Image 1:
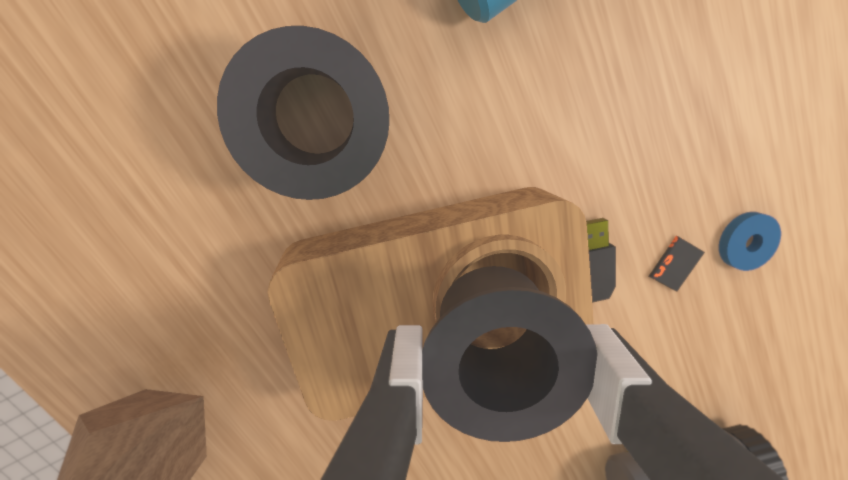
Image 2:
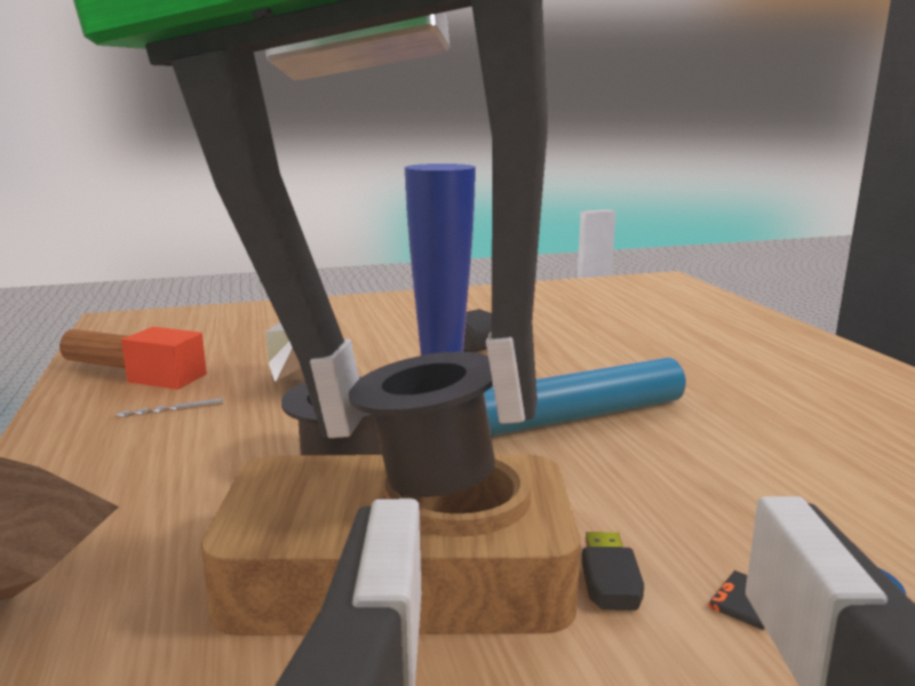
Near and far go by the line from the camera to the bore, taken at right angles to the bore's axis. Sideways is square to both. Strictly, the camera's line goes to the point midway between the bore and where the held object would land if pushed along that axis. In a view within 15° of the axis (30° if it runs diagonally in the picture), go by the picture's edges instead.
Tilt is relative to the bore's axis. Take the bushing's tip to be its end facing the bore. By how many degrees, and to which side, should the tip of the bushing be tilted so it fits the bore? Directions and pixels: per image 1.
8° to the left

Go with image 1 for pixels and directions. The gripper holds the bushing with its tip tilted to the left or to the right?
The tip is tilted to the right.

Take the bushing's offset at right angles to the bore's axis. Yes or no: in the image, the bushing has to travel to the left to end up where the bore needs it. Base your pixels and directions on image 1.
No

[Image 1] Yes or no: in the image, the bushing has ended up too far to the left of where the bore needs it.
Yes

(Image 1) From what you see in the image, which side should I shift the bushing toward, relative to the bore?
The right
